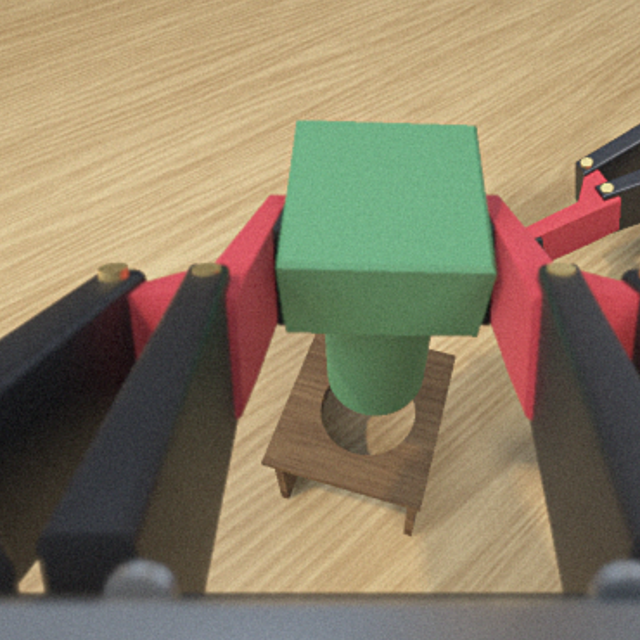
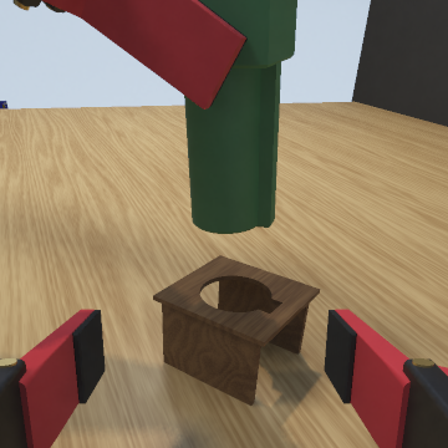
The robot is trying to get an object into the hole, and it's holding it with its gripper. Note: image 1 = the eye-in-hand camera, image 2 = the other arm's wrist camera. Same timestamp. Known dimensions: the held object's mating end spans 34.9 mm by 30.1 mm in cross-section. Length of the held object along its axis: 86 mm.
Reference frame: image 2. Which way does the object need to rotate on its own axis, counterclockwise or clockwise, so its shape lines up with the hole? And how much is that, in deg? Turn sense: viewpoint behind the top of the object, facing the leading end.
Clockwise, 16°
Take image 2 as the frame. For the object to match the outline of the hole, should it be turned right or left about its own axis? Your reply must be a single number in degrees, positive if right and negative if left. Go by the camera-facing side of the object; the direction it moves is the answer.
-16
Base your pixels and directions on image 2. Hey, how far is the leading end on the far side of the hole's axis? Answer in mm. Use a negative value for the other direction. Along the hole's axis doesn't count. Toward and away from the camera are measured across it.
-1
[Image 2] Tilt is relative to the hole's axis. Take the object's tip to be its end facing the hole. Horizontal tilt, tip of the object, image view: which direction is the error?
Right
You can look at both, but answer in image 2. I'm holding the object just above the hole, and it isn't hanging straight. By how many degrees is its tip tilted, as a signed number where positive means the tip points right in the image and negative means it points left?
4°
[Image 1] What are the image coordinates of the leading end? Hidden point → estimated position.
[375, 371]
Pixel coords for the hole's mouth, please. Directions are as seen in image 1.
[368, 408]
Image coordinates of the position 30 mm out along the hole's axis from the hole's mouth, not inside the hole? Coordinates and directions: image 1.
[368, 364]
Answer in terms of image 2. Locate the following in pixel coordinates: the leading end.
[227, 221]
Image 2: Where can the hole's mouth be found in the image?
[235, 292]
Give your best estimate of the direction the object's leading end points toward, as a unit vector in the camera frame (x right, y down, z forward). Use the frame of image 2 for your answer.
[0.03, 0.83, 0.56]
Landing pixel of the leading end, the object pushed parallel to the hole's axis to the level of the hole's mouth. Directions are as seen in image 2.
[223, 292]
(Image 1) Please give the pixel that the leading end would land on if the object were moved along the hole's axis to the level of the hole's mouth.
[374, 423]
